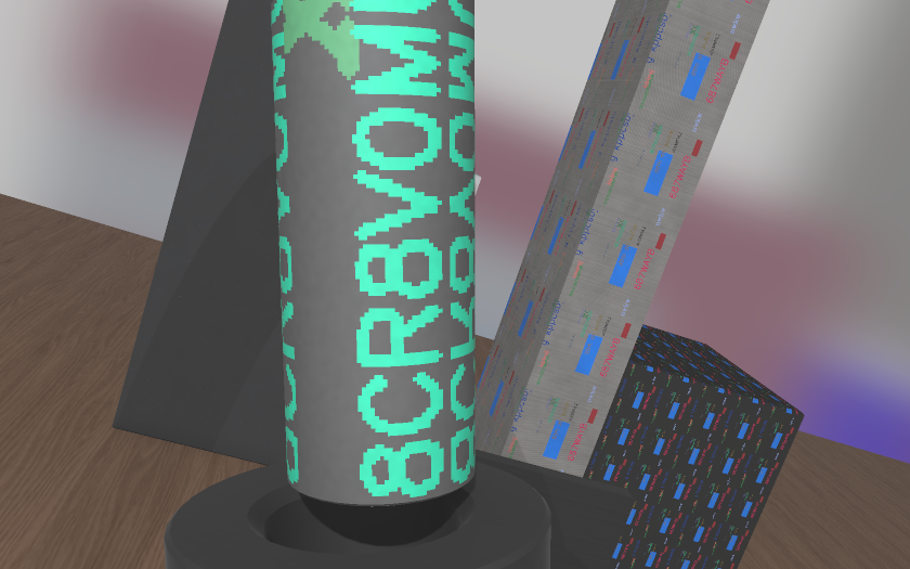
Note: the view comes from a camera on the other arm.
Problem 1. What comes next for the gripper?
Move the held battery 1.5 mm left and 1.7 mm closer to the camera. Then guide it straight in.
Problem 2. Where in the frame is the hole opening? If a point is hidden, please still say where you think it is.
[363, 507]
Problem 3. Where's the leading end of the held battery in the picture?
[382, 476]
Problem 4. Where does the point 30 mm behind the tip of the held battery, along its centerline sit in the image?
[375, 74]
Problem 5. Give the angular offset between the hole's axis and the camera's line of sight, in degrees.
69 deg
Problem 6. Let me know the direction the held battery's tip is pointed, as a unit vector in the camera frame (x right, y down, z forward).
[0.00, 0.99, 0.15]
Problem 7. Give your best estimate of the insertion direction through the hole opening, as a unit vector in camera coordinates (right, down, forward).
[0.00, 0.99, 0.15]
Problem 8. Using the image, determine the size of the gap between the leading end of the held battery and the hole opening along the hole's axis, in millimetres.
1.8 mm
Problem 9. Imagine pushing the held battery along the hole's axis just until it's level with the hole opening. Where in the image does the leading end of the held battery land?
[382, 498]
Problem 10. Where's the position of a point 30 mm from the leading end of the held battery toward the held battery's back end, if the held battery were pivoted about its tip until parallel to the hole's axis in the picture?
[375, 74]
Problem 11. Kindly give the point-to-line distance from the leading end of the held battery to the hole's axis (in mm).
2.3 mm
